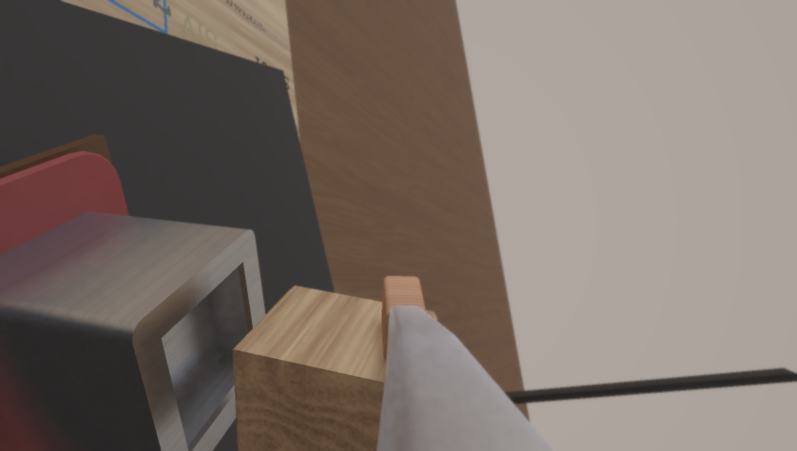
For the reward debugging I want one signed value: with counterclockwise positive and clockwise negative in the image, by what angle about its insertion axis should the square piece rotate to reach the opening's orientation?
4°
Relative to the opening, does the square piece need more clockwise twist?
No.
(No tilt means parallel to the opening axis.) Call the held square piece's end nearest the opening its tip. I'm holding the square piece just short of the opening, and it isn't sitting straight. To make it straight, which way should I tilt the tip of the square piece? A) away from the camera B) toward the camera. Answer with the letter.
A
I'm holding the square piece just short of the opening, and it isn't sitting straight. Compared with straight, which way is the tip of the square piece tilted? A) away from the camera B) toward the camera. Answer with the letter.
B
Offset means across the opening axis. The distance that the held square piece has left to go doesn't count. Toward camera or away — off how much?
2.1 mm away from the camera.
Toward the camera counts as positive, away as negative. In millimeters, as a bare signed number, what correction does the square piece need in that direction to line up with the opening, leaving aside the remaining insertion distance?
2.1
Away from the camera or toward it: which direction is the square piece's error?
Away from the camera.
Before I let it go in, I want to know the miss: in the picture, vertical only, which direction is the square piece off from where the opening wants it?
Down
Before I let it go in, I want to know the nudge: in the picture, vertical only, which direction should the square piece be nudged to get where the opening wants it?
Up
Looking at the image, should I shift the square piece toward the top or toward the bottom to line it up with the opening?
Shift it toward the top of the image.
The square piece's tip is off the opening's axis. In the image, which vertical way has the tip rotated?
Up
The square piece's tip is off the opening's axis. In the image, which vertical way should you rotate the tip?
Down
